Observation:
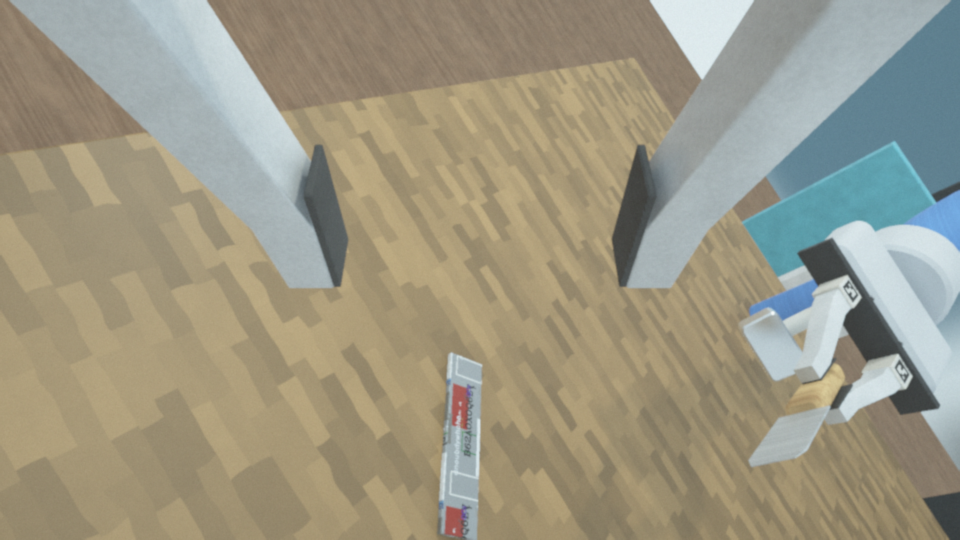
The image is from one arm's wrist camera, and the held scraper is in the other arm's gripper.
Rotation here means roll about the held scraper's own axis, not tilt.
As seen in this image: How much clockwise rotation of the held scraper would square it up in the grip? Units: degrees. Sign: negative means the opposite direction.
-3
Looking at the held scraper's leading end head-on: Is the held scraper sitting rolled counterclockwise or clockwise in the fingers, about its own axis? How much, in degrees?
3° clockwise
